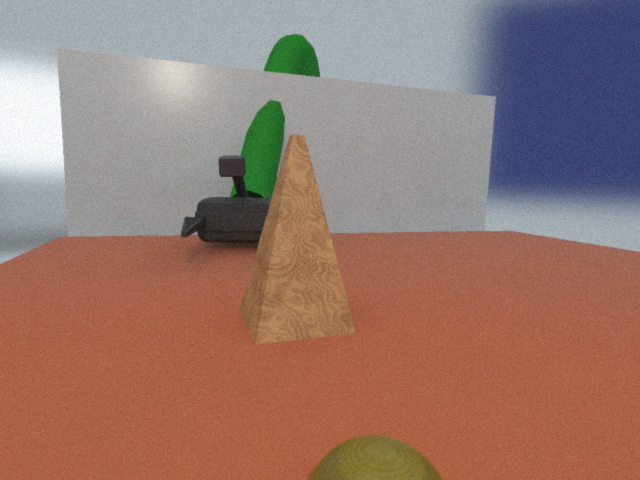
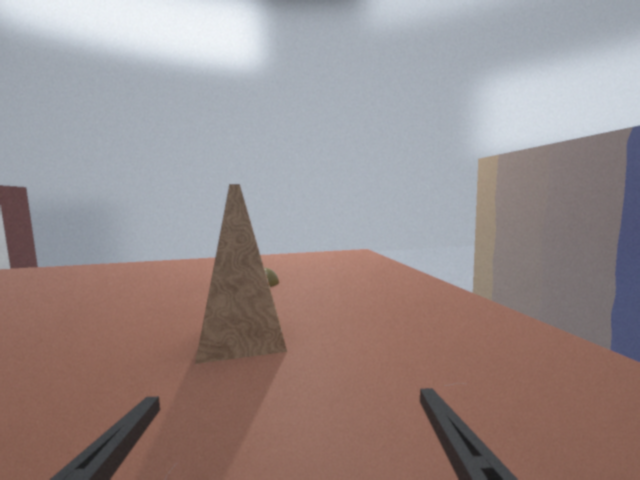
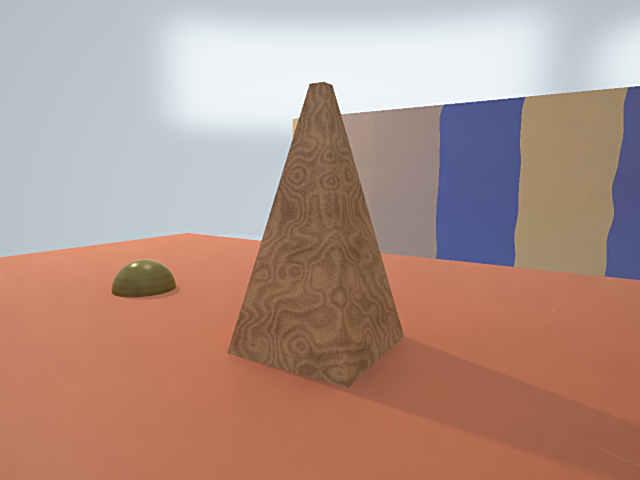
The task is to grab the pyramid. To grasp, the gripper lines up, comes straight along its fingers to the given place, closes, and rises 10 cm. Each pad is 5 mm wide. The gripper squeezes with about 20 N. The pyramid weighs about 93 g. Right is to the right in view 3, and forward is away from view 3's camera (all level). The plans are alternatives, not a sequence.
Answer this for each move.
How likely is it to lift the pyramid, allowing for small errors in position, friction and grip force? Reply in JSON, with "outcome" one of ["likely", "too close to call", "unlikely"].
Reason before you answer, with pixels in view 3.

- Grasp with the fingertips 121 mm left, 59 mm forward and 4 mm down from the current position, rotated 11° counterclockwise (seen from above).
Open fingertips: (271, 288) and (368, 255)
Their height above the table: 34 mm
Way in: clear.
The fingers overlap it by 24 mm from their tips.
Width at the pads: 45 mm
Once gripped, the pads press on it about 15° from head-on.
Weight: about 93 g
Center of mass: (320, 275)
The pads can hold that.
Answer: {"outcome": "likely"}

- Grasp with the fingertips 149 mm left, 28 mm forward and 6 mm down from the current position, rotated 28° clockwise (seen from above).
Open fingertips: (142, 300) and (357, 282)
Their height above the table: 32 mm
Way in: a finger hits the pyramid at (363, 291).
Answer: {"outcome": "unlikely"}

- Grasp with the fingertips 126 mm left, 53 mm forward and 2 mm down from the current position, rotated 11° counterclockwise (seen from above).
Open fingertips: (254, 289) and (359, 254)
Their height above the table: 35 mm
Way in: clear.
The fingers overlap it by 25 mm from their tips.
Width at the pads: 44 mm
Once gripped, the pads press on it about 15° from head-on.
Weight: about 93 g
Center of mass: (320, 275)
The pads can hold that.
Answer: {"outcome": "likely"}

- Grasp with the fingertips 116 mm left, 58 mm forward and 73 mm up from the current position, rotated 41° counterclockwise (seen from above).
Open fingertips: (343, 73) and (340, 113)
Their height above the table: 111 mm
Way in: clear.
Between the pads: nothing. They close 2 mm short of it.
Answer: {"outcome": "unlikely"}

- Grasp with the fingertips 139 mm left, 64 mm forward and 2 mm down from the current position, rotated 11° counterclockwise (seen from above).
Open fingertips: (226, 282) and (334, 251)
Their height above the table: 35 mm
Way in: clear.
The fingers overlap it by 41 mm from their tips.
Width at the pads: 45 mm
Once gripped, the pads press on it about 15° from head-on.
Weight: about 93 g
Center of mass: (320, 275)
The pads can hold that.
Answer: {"outcome": "likely"}
